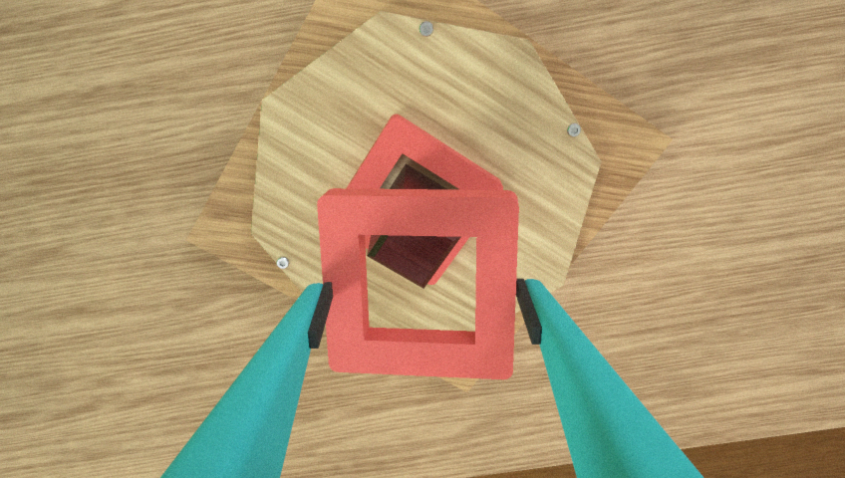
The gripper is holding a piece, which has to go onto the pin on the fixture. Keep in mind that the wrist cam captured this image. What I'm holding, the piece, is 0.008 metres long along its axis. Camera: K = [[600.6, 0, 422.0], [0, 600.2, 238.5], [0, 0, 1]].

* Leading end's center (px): (421, 279)
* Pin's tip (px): (413, 249)
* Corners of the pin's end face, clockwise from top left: (404, 212), (453, 241), (422, 284), (374, 256)
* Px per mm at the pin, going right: 3.1
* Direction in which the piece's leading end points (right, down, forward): [0.11, -0.31, 0.94]
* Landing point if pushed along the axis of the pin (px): (420, 238)
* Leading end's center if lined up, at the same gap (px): (412, 291)
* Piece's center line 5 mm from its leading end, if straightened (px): (421, 287)

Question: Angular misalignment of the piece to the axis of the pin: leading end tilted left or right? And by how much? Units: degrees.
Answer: Right, 7°

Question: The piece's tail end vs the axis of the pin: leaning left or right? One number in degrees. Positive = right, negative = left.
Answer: -7

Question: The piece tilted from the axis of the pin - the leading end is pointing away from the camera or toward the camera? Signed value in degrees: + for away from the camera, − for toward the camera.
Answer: 4

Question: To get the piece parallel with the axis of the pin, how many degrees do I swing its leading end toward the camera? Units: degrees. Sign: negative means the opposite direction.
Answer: 4

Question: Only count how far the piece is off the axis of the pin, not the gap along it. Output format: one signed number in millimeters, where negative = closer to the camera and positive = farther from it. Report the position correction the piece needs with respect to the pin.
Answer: 4

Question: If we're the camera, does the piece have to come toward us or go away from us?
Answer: away from us

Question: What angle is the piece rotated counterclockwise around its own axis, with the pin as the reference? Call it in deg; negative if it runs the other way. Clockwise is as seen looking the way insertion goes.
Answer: 34

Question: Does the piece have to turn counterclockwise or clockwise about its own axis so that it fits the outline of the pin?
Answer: Clockwise
